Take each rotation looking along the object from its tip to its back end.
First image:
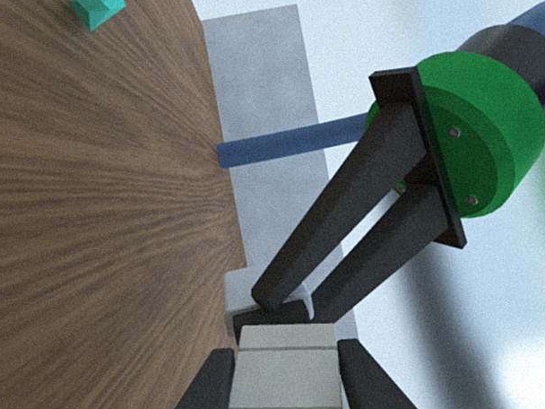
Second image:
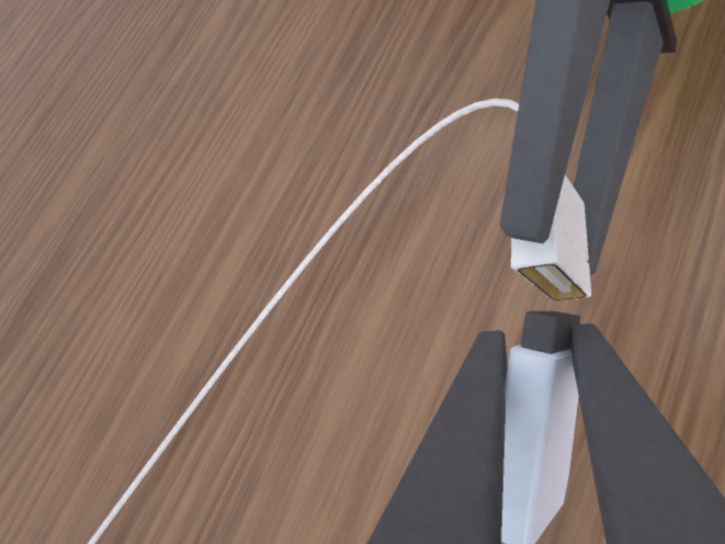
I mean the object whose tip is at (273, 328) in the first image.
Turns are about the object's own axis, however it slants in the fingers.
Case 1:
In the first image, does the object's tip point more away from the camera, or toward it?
toward
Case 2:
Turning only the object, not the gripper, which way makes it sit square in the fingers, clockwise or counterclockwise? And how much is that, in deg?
counterclockwise, 18.1°
